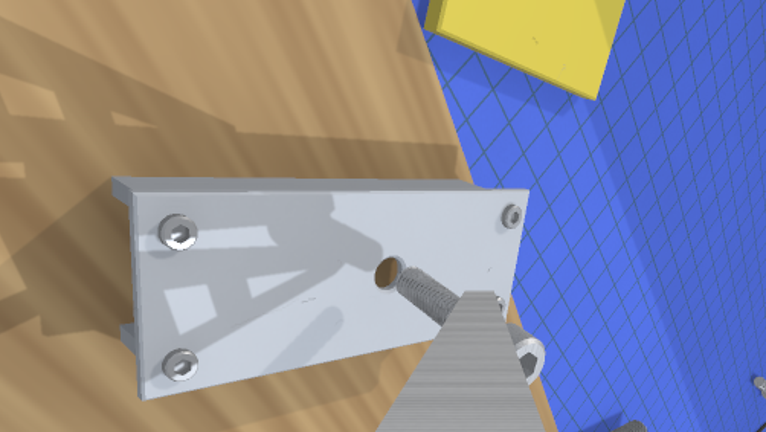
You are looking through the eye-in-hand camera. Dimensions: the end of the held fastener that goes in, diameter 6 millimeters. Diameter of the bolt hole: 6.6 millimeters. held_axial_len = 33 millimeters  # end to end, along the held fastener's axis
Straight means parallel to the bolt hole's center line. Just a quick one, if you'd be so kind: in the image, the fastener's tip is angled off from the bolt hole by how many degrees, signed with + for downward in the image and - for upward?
-7°

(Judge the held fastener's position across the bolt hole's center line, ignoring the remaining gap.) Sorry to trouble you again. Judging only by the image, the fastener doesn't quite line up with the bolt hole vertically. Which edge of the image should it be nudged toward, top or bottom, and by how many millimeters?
Bottom, 0.6 mm

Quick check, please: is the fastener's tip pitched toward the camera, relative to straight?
No

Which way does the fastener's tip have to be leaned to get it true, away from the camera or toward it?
Toward

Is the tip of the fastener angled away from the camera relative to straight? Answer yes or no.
yes

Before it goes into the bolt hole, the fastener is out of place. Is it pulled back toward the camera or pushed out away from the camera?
Pulled back

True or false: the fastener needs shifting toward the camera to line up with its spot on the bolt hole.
False

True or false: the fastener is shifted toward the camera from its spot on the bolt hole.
True
